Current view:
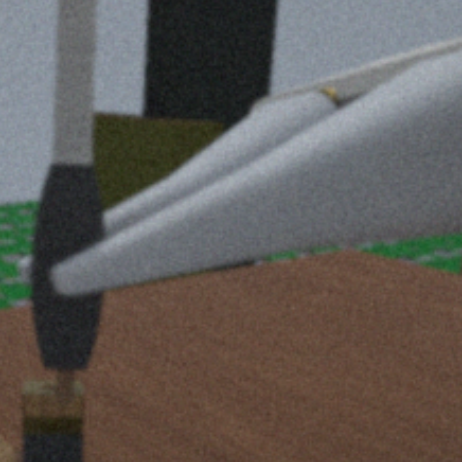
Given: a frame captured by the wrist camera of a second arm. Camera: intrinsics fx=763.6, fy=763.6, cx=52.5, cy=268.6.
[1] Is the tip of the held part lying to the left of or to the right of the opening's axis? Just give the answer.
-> right
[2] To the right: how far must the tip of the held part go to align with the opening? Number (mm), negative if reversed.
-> -2.0
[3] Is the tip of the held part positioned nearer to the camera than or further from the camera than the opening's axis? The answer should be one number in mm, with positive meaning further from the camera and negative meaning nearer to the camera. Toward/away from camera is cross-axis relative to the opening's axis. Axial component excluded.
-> -12.3
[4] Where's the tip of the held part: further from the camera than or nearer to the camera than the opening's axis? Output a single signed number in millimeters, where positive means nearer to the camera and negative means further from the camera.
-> +12.3
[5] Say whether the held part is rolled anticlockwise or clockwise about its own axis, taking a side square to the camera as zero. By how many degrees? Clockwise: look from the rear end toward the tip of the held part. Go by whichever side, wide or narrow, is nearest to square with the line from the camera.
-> Hard to tell from this view: somewhere between 30° clockwise and 7° anticlockwise. A closer look or another angle would help.
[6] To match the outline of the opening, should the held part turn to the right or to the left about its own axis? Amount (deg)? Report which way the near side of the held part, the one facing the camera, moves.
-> Can't tell exactly from this view: probably between 11° left and 26° right. I'd look again from closer, or from another side.
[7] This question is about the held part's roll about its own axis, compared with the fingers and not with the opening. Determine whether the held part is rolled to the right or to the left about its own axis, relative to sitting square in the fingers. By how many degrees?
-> Can't tell exactly from this view: somewhere between 32° left and 6° right. I'd look again from closer, or from another side.
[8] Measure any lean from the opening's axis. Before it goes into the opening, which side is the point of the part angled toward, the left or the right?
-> It's angled toward the left.
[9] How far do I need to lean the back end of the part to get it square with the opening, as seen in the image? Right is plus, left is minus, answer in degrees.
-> -2°
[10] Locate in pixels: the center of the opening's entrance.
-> (52, 387)
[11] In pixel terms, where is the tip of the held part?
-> (64, 401)
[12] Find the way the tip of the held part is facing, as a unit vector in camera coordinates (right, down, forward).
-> [-0.03, 1.00, 0.04]
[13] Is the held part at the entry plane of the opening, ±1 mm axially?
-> yes
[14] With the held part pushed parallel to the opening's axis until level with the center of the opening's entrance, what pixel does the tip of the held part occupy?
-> (64, 403)
